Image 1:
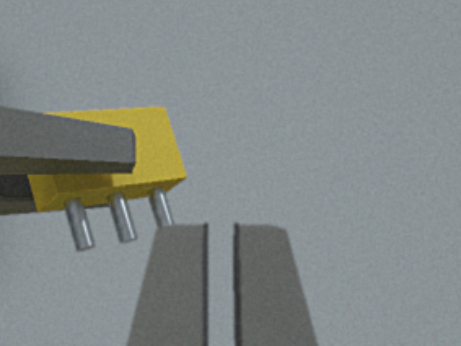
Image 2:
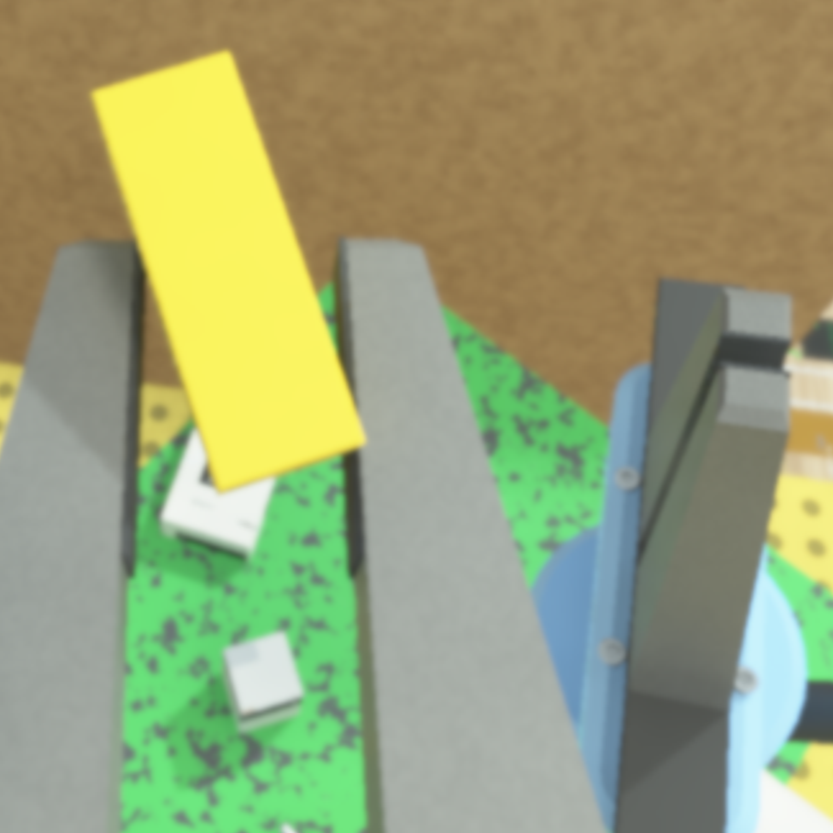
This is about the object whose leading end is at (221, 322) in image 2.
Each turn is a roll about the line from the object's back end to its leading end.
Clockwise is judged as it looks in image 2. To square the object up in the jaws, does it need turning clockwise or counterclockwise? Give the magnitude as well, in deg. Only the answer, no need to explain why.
Clockwise, 18 degrees

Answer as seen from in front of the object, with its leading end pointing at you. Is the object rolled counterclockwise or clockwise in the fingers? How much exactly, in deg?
Clockwise, 18 degrees
